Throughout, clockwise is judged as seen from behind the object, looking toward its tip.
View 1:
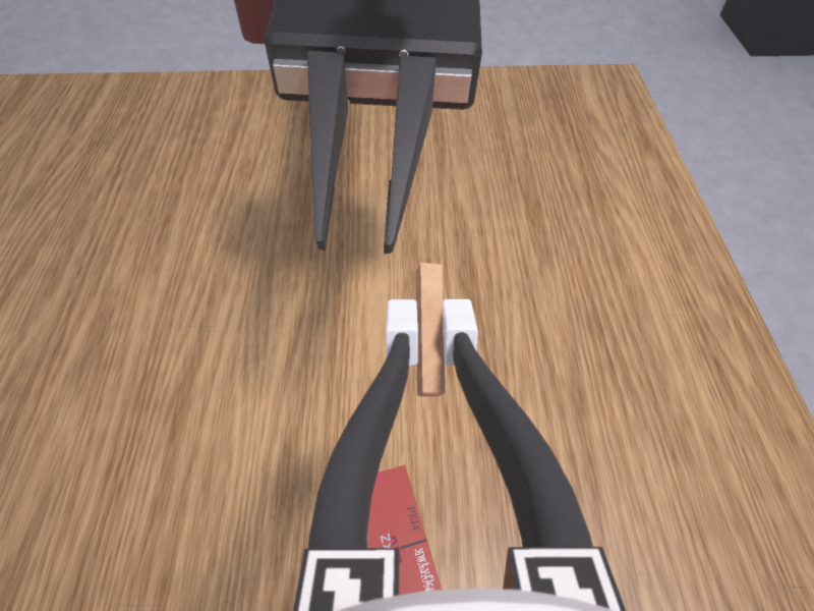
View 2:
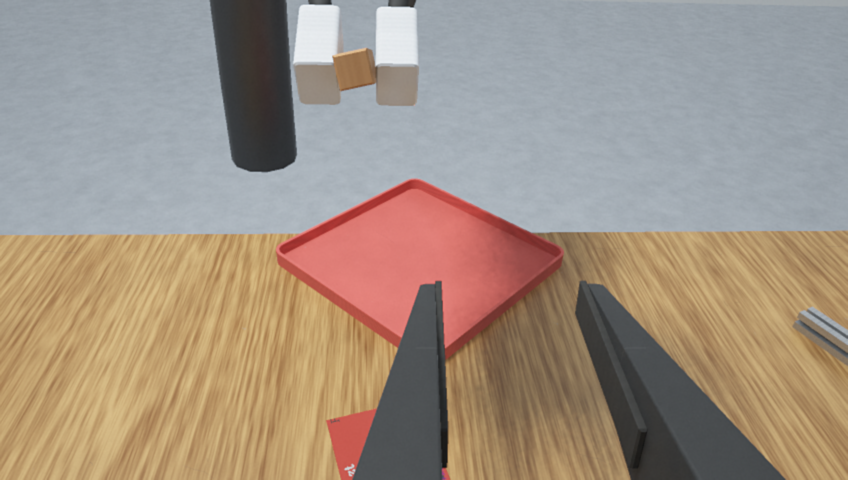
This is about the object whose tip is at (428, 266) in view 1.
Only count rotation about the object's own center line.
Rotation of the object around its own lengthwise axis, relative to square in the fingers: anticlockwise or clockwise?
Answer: Clockwise
